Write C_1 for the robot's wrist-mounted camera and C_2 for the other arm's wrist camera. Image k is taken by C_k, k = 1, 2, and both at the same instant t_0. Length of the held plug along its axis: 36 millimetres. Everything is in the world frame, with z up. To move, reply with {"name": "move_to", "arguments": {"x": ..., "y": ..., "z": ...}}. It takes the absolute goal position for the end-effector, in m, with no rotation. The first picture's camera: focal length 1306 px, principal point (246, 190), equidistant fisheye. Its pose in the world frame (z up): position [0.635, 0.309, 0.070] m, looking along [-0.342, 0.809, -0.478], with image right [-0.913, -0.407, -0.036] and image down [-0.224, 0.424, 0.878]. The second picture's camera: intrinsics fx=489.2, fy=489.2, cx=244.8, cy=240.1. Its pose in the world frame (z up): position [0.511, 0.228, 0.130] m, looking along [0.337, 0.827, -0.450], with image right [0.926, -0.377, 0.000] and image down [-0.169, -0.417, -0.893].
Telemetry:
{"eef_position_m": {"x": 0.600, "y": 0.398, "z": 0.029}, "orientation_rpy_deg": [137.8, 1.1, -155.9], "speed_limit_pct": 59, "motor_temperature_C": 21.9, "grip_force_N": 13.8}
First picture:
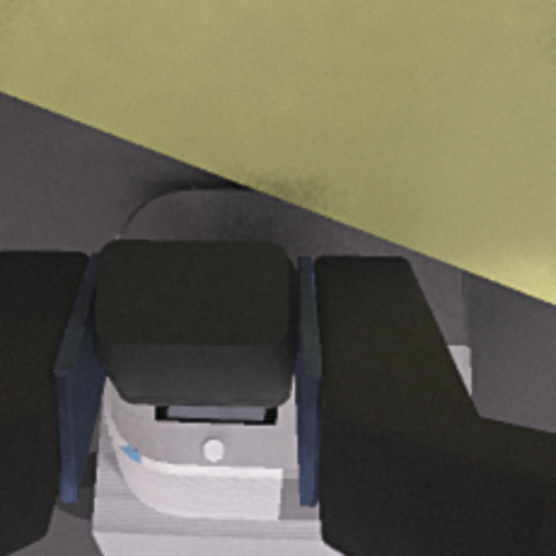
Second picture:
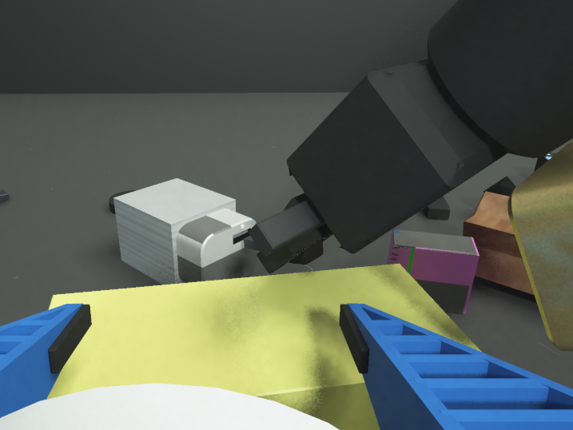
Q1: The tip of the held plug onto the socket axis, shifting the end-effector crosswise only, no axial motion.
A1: {"name": "move_to", "arguments": {"x": 0.600, "y": 0.398, "z": 0.028}}
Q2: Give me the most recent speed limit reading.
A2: 59%
